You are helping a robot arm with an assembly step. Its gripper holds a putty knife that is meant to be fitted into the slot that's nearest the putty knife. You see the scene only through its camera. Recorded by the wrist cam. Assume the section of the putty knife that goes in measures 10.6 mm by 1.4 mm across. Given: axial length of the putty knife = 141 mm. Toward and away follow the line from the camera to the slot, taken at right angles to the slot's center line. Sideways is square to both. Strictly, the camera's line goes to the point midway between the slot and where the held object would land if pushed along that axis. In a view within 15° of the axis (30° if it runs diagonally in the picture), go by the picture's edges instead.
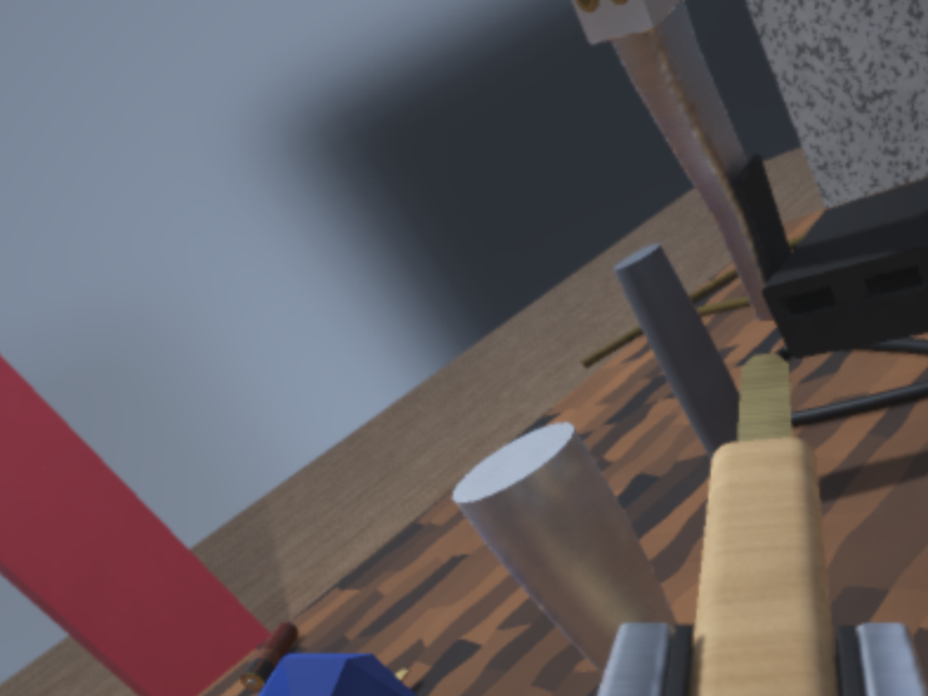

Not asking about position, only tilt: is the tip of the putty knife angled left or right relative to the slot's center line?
left

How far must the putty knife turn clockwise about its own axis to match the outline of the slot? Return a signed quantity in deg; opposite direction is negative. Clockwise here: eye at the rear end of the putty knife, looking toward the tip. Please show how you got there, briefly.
Across its tip, its midline runs from (754, 356) to (775, 354)
Matched to the slot, that would run from (755, 359) to (774, 351)
So it's rolled about 19° clockwise
Answer: -19

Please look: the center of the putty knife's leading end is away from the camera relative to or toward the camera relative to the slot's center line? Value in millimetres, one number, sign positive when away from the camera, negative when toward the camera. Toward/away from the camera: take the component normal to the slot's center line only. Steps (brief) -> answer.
Tip at (765, 355), slot at (808, 303)
Gap along the axis ≈ 23.0 mm
Pushed straight in, it lands at (803, 302)
Its miss has a component of 2.6 px away from the camera
Scale that way ≈ 3.33 px/mm
Offset = 2.6 / 3.33 = 0.8 mm
Answer: +0.8

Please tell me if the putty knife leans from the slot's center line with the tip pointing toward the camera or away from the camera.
away
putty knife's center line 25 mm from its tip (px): (765, 399)
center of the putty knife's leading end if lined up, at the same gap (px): (770, 356)
